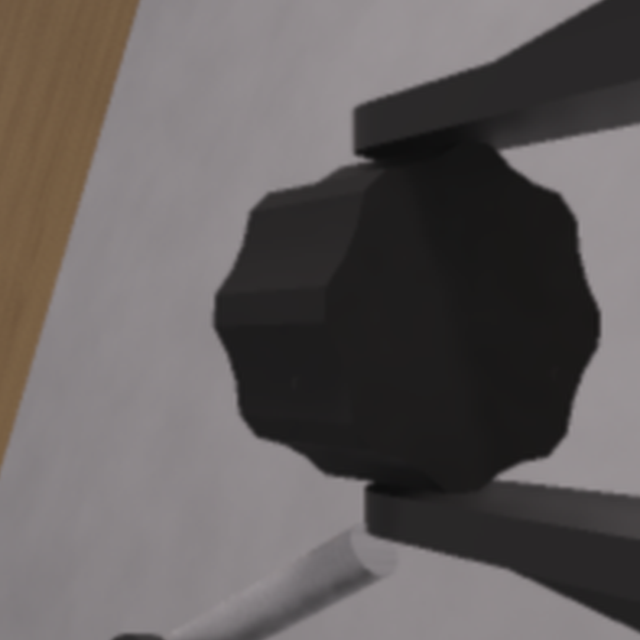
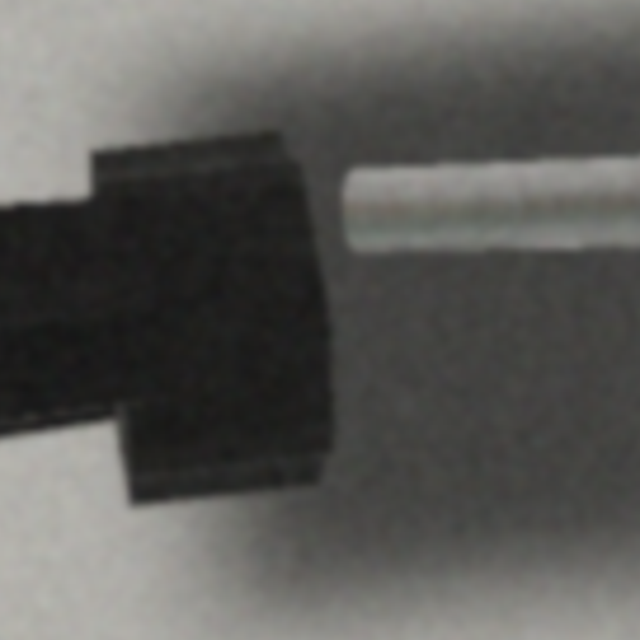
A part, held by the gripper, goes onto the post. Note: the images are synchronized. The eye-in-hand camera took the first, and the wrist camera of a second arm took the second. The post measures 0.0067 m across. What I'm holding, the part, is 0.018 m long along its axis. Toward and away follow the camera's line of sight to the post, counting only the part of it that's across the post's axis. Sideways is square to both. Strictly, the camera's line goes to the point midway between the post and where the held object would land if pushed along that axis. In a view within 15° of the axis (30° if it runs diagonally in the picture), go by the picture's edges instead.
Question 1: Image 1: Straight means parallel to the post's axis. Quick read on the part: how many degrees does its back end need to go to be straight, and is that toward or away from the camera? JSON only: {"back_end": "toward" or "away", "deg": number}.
{"back_end": "away", "deg": 20}
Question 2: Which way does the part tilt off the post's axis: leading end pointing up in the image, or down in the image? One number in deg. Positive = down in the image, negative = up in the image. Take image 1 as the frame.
-25
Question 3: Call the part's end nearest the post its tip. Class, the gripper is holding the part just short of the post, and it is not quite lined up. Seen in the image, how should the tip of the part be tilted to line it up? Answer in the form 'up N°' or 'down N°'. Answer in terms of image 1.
down 25°
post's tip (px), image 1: [374, 548]
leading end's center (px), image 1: [343, 321]
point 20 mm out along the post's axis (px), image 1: [510, 473]
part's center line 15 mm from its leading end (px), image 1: [443, 318]
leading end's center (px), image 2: [299, 306]
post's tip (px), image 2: [357, 211]
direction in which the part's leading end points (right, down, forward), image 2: [0.99, -0.11, 0.09]
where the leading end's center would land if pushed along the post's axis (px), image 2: [438, 304]
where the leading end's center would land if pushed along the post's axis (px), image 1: [265, 383]
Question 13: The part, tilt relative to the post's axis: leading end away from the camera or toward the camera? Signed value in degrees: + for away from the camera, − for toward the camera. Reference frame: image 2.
31
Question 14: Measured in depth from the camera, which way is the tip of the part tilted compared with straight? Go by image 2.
Away from the camera
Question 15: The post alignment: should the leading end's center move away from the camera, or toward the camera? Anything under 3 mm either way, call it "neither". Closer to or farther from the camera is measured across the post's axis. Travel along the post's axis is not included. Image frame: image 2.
toward
